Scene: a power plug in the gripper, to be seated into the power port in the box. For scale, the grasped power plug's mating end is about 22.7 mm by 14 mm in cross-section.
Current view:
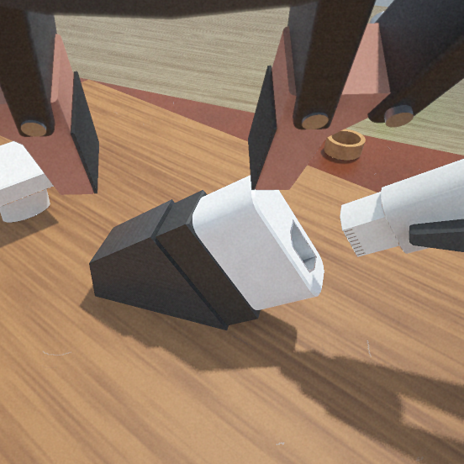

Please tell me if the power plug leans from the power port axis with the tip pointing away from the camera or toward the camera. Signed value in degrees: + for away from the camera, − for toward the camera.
0.0
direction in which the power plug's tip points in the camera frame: [-0.74, 0.25, 0.63]
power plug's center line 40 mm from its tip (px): [454, 202]
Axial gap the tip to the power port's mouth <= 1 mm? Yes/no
no
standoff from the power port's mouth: 22.7 mm
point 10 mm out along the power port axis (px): [323, 242]
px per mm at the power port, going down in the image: 2.1
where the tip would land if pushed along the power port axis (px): [303, 248]
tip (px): [350, 233]
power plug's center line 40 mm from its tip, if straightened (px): [453, 201]
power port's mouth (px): [302, 248]
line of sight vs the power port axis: 68.5 degrees
